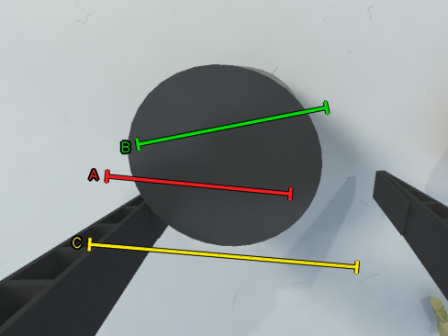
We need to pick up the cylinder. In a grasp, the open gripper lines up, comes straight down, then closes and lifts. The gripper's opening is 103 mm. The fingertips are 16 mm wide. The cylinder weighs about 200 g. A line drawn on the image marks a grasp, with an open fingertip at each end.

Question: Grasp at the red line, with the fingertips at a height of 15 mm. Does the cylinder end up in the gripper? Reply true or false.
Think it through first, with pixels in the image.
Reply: Open fingertips: [107, 176] and [290, 193]
Way in: clear.
The fingers overlap it by 43 mm from their tips.
They meet a corner or a slope.
That's too steep for friction to hold.
Answer: false
